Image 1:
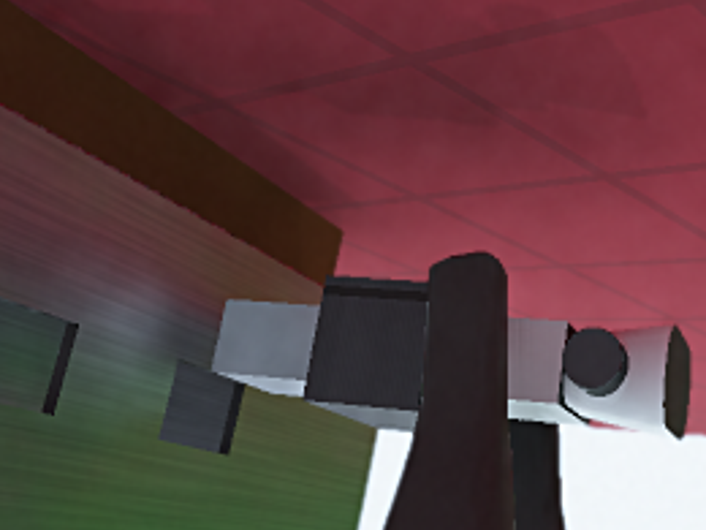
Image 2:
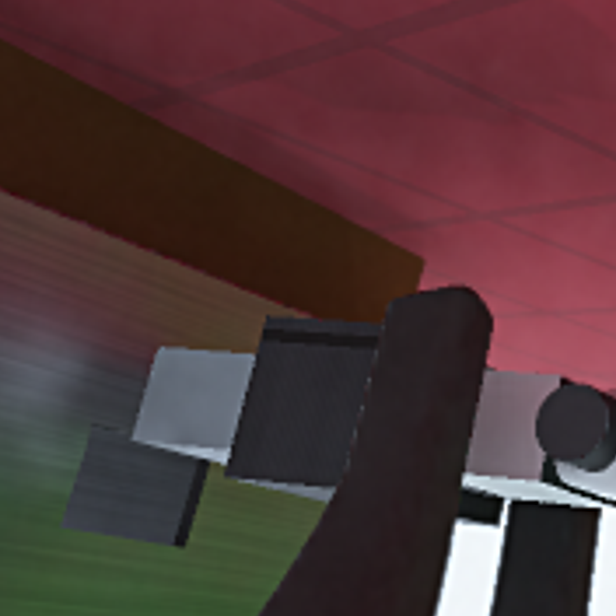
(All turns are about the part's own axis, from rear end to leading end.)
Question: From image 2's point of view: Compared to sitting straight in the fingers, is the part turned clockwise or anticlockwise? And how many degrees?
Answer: Anticlockwise, 18.4°
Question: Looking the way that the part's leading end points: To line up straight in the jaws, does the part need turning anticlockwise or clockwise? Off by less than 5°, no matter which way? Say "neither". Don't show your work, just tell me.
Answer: Clockwise
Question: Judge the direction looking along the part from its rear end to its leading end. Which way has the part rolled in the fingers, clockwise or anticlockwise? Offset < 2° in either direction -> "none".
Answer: Anticlockwise
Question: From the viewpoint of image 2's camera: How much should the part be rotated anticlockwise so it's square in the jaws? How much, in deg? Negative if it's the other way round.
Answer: -18.4
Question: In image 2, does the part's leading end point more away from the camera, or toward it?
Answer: Away
